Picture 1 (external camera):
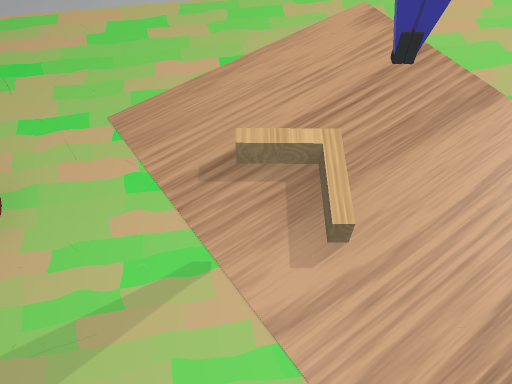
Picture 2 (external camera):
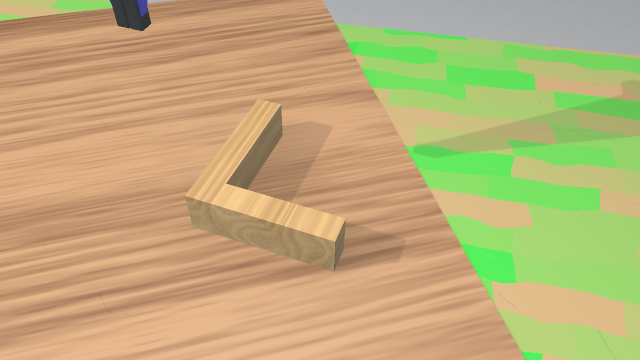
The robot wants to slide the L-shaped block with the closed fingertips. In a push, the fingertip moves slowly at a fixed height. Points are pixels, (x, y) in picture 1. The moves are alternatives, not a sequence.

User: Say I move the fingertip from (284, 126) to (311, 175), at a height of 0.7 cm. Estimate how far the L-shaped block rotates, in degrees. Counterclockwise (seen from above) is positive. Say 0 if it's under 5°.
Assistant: 0

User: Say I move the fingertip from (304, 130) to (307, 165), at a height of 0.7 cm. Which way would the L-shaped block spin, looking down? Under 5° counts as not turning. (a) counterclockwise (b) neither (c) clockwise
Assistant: b

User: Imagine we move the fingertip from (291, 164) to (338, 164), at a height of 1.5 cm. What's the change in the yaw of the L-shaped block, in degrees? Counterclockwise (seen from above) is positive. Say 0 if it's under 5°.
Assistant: 0

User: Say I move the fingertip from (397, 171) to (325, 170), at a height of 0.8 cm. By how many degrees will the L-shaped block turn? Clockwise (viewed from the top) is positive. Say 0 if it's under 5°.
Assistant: 0

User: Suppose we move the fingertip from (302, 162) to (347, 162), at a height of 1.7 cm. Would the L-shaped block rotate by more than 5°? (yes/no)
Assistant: no

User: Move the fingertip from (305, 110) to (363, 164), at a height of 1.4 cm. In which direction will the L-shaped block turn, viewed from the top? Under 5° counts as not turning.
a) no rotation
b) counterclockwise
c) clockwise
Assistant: c
